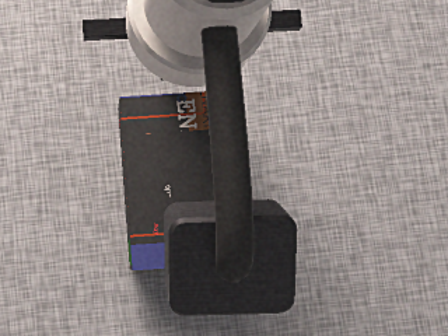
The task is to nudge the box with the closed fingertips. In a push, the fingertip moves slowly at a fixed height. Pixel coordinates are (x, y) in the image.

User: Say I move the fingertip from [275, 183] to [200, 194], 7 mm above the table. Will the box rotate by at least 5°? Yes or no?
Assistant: Yes

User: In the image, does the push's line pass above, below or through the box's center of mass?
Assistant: Below it

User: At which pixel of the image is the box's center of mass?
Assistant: [180, 181]
